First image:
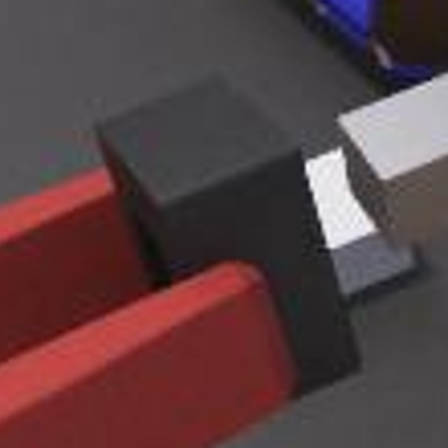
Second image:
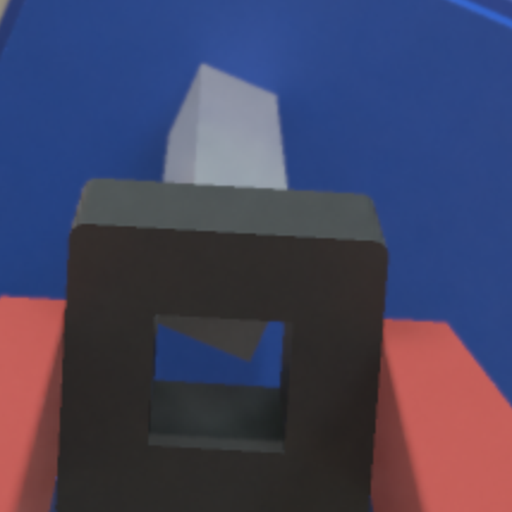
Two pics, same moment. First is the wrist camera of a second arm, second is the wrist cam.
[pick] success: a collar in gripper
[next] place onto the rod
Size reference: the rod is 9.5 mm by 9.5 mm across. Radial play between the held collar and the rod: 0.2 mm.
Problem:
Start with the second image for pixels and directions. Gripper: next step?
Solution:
Roll the collar 20° clockwise, as seen from its back end. Then push it straight on.
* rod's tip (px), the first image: (365, 185)
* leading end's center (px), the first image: (289, 217)
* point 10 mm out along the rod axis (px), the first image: (266, 227)
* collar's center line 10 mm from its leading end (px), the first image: (188, 260)
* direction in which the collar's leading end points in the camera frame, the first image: [0.88, -0.42, 0.22]
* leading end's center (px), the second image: (220, 324)
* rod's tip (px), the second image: (221, 291)
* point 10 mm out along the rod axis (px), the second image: (220, 334)
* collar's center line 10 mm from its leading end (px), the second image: (220, 370)
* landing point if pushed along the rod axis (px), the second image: (221, 291)
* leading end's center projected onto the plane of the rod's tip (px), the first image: (365, 185)
